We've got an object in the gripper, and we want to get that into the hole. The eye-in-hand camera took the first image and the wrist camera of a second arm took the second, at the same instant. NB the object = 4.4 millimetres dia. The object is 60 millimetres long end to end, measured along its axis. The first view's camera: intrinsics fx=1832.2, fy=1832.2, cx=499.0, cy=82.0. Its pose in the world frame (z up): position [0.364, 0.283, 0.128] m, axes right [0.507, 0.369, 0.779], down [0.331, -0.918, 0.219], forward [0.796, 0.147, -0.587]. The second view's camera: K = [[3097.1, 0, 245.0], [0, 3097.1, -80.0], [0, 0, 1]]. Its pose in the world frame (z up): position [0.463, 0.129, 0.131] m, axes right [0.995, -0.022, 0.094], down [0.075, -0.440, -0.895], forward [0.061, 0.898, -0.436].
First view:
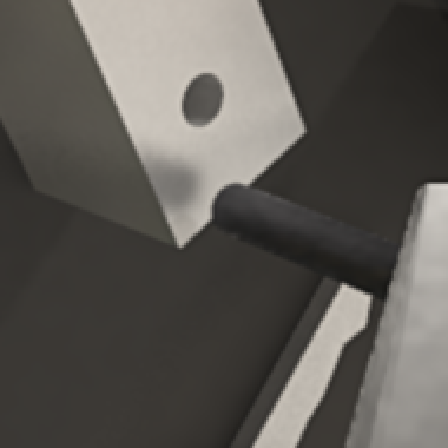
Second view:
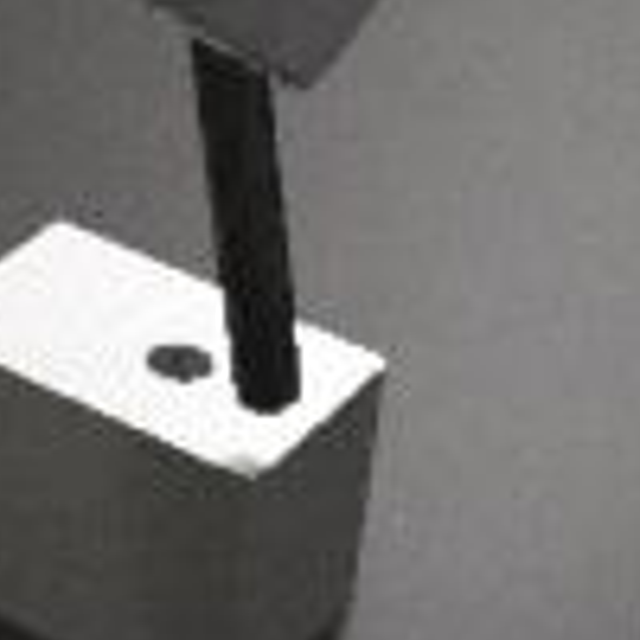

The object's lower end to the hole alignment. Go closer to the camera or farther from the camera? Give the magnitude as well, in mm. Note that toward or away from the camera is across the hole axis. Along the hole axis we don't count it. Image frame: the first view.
closer, 5 mm

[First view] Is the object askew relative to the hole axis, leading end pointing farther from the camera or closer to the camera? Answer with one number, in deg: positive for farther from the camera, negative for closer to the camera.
11
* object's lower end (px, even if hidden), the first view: [230, 207]
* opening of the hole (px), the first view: [202, 100]
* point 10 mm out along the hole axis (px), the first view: [288, 128]
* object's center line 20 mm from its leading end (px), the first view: [374, 266]
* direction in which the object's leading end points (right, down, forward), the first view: [-0.66, -0.17, 0.73]
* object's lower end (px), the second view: [269, 399]
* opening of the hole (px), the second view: [179, 361]
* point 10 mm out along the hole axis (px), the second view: [193, 228]
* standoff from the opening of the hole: 3 mm
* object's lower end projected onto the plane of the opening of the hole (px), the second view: [265, 434]
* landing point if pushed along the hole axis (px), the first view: [208, 199]

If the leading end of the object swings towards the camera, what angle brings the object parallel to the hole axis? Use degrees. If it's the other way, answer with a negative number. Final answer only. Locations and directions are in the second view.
2
